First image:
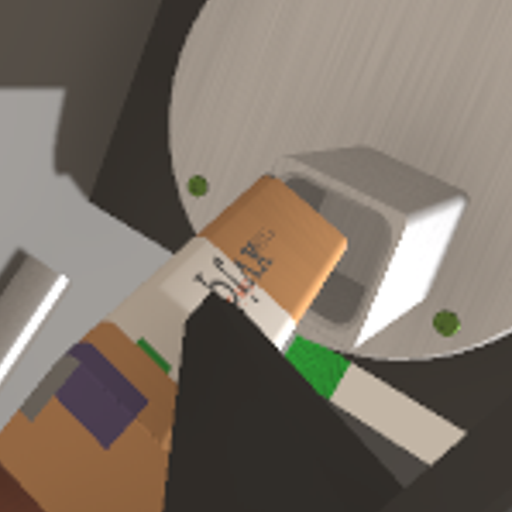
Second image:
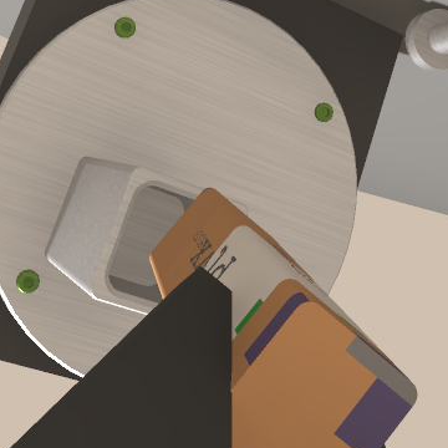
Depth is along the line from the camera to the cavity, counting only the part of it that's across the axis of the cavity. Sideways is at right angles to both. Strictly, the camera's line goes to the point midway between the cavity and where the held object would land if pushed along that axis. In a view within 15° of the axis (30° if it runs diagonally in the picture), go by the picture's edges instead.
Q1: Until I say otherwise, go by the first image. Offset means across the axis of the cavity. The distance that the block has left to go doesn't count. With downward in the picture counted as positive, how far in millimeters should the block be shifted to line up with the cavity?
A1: +4 mm

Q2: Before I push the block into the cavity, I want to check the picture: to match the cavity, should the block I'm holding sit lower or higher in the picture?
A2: lower

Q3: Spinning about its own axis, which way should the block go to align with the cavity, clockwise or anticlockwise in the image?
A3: It should go anticlockwise.

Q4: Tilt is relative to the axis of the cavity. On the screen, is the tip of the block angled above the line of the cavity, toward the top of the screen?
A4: Yes

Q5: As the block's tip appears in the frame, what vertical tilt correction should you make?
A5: Tip tilted down
